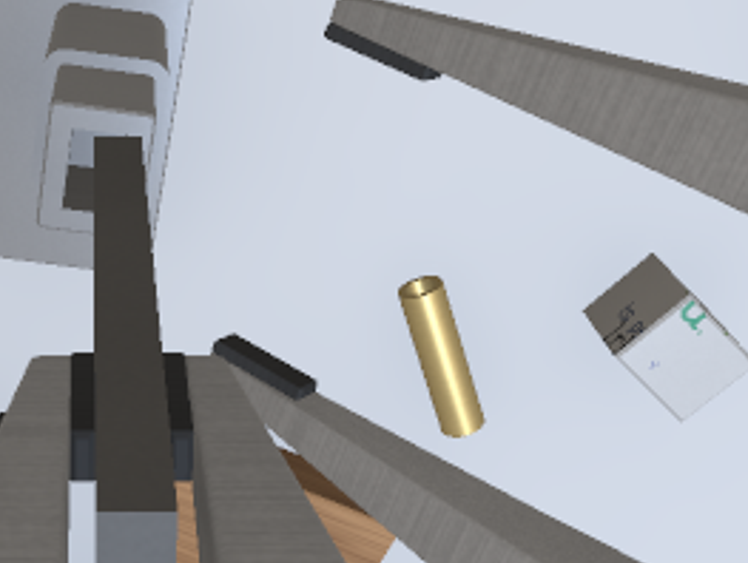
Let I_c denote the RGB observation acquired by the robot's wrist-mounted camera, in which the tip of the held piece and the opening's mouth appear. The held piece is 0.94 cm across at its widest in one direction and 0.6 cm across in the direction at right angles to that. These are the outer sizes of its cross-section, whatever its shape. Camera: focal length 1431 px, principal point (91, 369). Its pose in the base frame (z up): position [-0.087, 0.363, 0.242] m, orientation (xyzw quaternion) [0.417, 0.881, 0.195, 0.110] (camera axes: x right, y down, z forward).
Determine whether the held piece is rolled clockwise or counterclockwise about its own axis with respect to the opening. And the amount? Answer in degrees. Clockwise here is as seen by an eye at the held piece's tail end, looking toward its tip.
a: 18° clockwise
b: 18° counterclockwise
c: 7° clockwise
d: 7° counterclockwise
d
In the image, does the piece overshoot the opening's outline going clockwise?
No.
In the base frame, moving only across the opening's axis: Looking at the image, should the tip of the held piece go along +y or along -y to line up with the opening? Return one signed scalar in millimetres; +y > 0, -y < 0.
-1.7
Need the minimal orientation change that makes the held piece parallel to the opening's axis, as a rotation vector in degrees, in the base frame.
[3, 0, 0]
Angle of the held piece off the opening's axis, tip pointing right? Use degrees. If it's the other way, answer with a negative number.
-2
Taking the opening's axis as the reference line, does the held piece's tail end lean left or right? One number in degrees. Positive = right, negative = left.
2
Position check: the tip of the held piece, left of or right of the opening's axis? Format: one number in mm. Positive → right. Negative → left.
2.8
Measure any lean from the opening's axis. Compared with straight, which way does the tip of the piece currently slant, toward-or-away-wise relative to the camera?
Toward the camera
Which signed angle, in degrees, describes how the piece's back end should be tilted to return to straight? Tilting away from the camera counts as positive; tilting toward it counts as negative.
-2°
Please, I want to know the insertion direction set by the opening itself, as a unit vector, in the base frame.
[0.00, 0.00, -1.00]
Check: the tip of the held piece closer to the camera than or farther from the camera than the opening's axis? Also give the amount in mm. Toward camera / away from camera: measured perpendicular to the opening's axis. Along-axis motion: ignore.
1.0 mm closer
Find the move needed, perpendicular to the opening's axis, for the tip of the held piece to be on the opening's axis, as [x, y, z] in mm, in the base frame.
[2.4, -1.7, 0.0]
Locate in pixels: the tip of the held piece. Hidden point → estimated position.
(117, 171)
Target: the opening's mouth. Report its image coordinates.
(95, 172)
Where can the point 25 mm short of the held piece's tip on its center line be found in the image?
(120, 249)
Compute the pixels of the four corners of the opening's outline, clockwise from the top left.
(71, 128), (129, 136), (117, 215), (61, 208)
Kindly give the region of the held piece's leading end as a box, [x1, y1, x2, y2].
[93, 135, 141, 206]
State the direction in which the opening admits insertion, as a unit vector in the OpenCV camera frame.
[0.03, -0.44, 0.90]
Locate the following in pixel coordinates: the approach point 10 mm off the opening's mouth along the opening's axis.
(92, 198)
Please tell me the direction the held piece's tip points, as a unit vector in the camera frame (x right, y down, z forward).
[0.00, -0.47, 0.89]
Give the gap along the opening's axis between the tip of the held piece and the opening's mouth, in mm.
2.0
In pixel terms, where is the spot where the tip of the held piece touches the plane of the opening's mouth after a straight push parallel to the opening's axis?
(117, 166)
